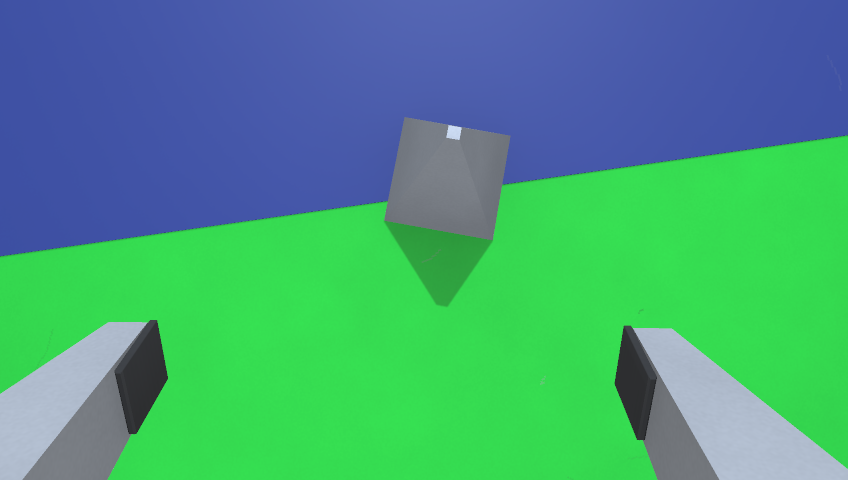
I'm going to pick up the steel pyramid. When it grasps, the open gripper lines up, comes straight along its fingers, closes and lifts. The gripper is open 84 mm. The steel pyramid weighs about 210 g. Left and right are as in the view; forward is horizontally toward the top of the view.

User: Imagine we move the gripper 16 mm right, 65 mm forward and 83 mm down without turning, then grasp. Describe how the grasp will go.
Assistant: It's held firmly, and lifts cleanly.

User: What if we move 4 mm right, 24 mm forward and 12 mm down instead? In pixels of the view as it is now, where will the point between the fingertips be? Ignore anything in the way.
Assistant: (412, 237)

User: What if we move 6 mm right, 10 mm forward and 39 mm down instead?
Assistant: (424, 312)

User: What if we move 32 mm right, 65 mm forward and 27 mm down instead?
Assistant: (530, 76)

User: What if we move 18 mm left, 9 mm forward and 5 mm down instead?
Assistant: (297, 304)

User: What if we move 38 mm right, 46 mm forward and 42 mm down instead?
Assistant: (547, 173)

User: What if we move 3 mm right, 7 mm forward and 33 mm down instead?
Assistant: (409, 323)

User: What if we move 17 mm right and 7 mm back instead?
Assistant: (482, 389)

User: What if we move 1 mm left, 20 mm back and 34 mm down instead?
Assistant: (391, 439)
